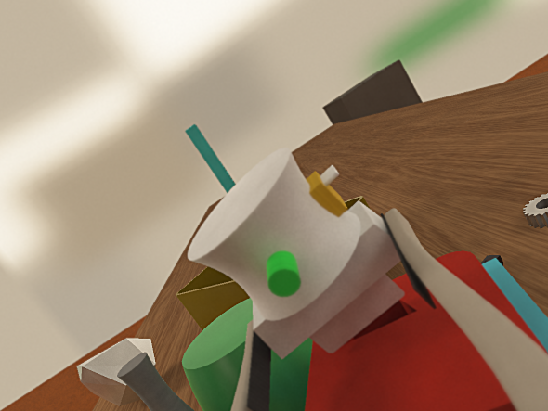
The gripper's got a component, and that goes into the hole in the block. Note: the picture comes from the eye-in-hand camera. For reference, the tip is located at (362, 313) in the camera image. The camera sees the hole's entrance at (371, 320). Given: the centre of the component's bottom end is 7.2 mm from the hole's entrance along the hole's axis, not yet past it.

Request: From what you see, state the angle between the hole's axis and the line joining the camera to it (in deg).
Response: 62.1
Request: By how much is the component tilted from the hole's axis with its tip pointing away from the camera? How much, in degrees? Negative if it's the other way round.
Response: +9.0
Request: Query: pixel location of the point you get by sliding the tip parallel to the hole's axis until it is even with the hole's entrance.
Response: (372, 328)
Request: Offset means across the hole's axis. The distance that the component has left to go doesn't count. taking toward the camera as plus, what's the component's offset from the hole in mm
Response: +5.5 mm
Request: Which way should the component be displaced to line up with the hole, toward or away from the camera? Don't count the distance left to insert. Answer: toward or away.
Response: away
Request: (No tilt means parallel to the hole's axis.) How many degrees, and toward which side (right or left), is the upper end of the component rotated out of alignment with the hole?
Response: 13.4° to the left
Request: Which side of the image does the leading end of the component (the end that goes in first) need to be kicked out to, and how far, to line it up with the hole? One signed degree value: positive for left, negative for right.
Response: 13.4°
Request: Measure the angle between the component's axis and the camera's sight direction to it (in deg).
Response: 55.6
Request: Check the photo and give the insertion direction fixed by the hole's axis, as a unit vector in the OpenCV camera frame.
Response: [0.54, 0.81, 0.21]
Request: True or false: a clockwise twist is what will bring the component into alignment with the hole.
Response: True
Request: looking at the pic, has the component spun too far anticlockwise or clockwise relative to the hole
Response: anticlockwise
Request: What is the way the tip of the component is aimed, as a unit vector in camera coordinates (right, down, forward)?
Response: [0.71, 0.62, 0.34]
